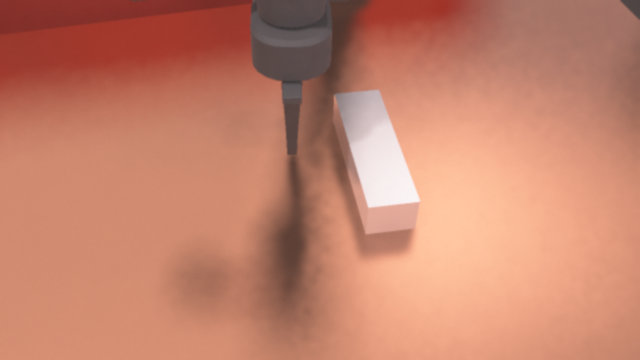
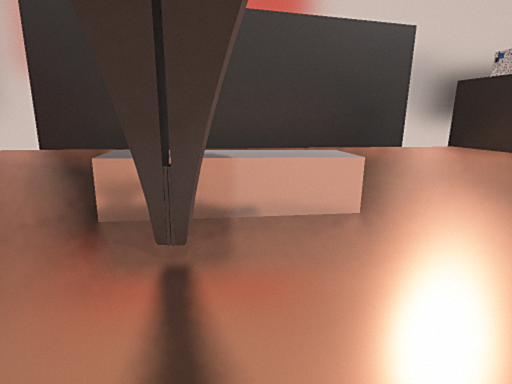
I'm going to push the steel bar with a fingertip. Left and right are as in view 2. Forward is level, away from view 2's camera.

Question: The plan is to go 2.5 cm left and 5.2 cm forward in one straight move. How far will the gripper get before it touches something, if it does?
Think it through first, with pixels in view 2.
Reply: Path of the gripper's tip: [173, 241] to [151, 202]
Height above the table: 0.6 cm to 0.6 cm
After 4.0 cm, a finger hits the steel bar at [135, 158].
Answer: About 4.0 cm
